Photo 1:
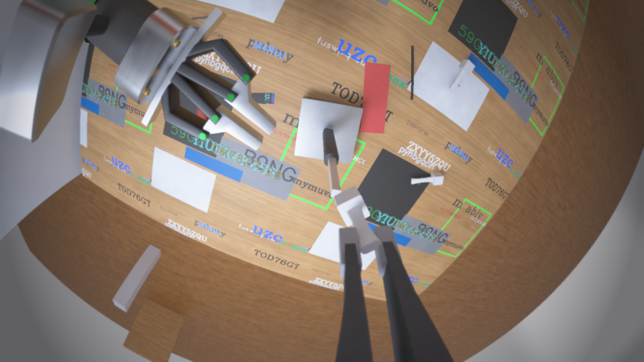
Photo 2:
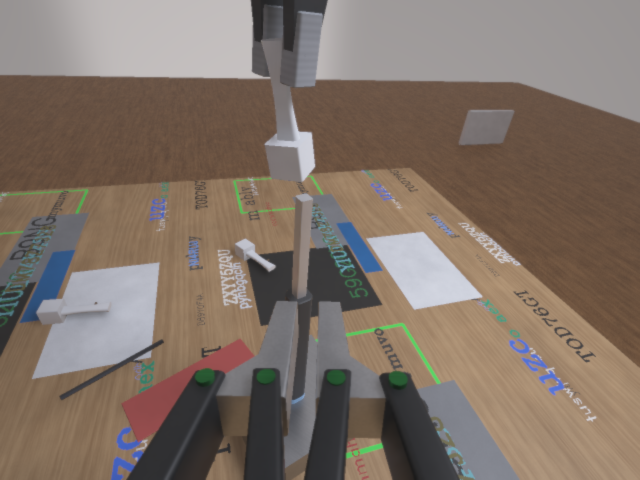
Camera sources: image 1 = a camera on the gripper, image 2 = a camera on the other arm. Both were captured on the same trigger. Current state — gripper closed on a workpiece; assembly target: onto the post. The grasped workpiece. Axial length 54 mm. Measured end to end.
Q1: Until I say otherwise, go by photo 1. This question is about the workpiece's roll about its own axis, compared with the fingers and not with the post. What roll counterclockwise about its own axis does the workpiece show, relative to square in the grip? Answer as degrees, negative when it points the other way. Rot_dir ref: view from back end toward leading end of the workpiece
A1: +25
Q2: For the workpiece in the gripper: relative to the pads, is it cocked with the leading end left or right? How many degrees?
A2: left, 6 degrees
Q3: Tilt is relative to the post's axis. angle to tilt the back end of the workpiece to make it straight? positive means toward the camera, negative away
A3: -8°
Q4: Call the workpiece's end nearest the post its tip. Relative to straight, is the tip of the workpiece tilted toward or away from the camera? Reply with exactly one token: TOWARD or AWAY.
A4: AWAY
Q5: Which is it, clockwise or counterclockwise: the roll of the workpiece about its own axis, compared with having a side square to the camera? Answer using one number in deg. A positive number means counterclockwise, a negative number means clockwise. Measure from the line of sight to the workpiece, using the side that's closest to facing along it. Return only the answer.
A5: +1
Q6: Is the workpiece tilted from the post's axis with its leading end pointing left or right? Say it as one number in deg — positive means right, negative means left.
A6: -6
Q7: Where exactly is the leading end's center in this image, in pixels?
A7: [348, 200]
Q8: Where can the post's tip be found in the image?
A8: [336, 193]
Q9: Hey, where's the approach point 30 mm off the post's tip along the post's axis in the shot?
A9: [339, 219]
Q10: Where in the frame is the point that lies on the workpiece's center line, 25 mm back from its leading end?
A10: [357, 218]
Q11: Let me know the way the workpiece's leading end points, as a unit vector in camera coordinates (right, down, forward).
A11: [-0.08, -0.31, 0.95]
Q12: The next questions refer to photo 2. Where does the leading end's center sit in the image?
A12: [293, 172]
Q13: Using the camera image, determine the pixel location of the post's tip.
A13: [304, 197]
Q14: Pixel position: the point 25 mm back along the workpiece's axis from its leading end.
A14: [285, 117]
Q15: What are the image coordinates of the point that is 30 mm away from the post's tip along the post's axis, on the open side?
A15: [307, 133]
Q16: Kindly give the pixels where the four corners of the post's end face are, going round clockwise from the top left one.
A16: [294, 195], [306, 193], [313, 199], [301, 201]
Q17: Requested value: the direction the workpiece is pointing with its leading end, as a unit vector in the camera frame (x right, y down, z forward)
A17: [0.08, 0.79, 0.61]
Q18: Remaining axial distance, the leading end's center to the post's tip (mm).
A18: 9 mm
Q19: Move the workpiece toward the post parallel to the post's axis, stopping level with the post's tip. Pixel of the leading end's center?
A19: [292, 191]
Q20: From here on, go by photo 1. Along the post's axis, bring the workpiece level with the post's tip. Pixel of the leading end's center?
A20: [347, 193]
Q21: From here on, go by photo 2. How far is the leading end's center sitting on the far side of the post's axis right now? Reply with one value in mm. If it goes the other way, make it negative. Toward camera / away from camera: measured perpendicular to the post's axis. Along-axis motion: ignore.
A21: +6
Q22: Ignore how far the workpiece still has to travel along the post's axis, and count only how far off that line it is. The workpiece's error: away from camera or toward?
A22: Away from the camera.
